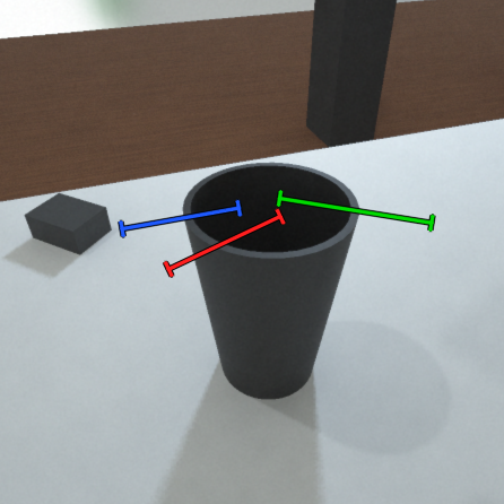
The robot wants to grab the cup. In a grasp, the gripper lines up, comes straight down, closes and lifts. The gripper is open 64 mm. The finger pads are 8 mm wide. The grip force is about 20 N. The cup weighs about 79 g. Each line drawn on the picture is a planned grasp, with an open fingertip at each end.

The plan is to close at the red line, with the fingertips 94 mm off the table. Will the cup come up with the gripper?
Yes.
